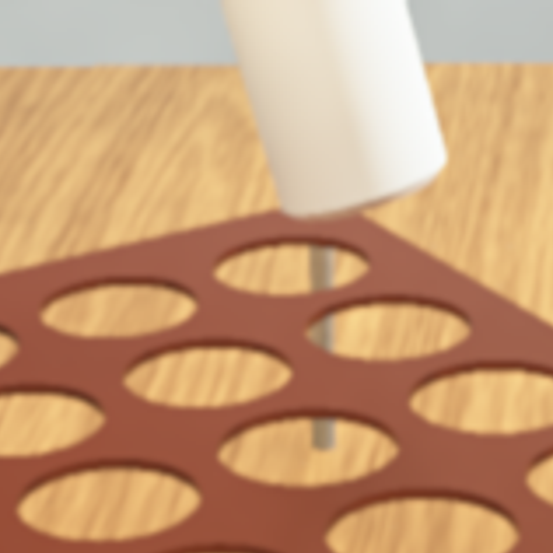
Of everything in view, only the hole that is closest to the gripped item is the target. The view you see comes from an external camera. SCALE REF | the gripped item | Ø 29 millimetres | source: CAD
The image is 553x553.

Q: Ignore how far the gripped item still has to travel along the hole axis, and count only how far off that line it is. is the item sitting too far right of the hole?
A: no

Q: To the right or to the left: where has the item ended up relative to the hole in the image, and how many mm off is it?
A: To the left, 3.8 mm

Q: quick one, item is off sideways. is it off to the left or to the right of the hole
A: to the left

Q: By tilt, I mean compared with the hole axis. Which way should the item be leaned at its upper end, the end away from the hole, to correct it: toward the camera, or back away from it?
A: Toward the camera

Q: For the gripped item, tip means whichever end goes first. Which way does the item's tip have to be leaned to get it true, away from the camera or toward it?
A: Away

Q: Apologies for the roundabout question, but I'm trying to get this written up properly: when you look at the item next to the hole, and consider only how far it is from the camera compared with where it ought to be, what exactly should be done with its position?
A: Move it farther from the camera

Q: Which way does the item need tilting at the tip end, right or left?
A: Left

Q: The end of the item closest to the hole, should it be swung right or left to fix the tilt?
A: It should be swung left.
